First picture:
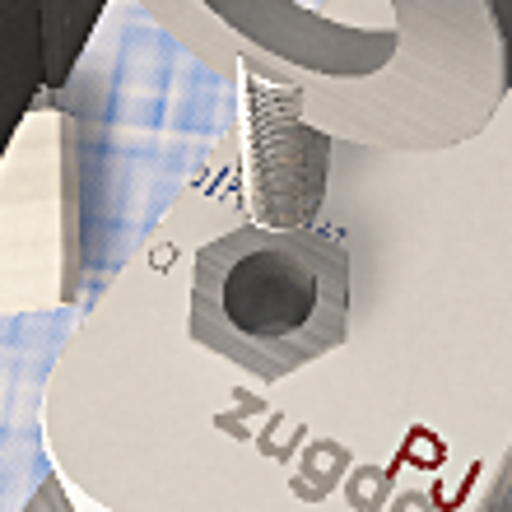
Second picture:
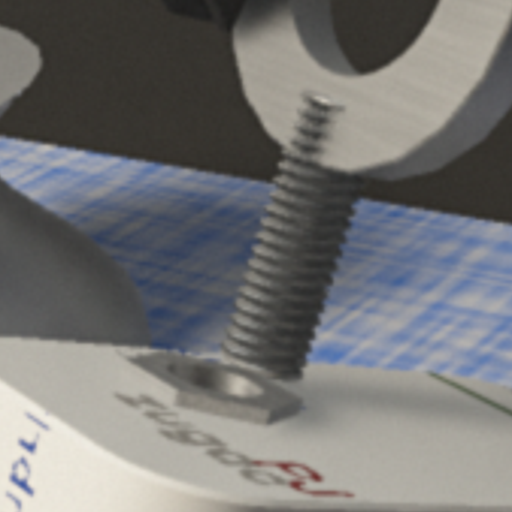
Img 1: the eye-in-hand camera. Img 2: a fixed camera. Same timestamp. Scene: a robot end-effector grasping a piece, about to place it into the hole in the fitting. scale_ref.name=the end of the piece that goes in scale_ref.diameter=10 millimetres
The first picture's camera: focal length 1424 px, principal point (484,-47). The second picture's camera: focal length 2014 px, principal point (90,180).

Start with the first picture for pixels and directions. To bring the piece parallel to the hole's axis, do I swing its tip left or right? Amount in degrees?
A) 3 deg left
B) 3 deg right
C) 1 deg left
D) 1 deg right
B
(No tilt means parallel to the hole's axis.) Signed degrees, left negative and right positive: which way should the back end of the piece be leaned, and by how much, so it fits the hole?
-3°
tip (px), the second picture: (260,365)
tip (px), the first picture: (280,193)
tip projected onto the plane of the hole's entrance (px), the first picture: (281,195)
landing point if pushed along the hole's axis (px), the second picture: (259,368)
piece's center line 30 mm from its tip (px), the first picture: (288,50)
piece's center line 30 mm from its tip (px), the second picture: (343,107)
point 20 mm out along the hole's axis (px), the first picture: (262,209)
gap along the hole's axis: 0.4 mm
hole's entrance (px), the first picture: (270,292)
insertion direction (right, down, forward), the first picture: [-0.08, 0.59, 0.80]
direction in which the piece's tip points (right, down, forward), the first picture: [-0.14, 0.59, 0.79]
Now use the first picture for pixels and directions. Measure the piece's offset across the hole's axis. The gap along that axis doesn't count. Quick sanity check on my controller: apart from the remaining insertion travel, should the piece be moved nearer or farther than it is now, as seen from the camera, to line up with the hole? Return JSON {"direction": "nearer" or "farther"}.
{"direction": "nearer"}
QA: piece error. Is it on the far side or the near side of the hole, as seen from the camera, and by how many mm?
Far side, 11.5 mm
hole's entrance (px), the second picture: (214,379)
